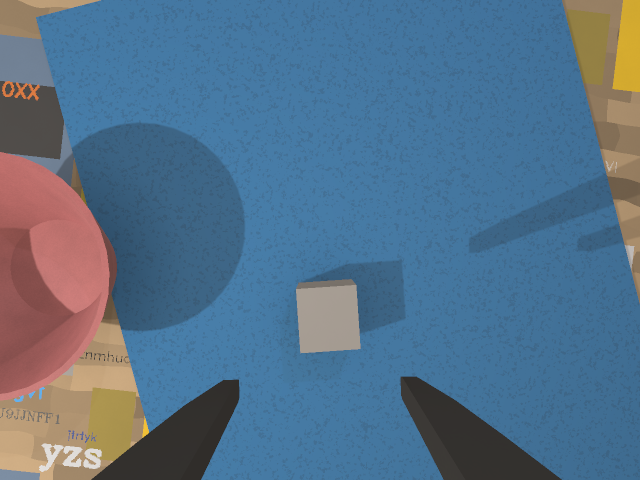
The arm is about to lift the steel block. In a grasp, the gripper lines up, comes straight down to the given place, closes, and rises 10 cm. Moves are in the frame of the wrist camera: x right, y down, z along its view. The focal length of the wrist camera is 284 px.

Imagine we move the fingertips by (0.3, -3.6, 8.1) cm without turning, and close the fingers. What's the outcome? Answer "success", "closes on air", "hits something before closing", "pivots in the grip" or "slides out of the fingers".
closes on air

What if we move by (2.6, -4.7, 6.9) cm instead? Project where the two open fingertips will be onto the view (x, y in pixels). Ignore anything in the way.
(313, 253) and (411, 251)

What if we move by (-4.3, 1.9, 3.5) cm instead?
(171, 390) and (293, 388)

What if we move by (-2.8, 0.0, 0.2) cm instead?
(165, 386) and (324, 383)
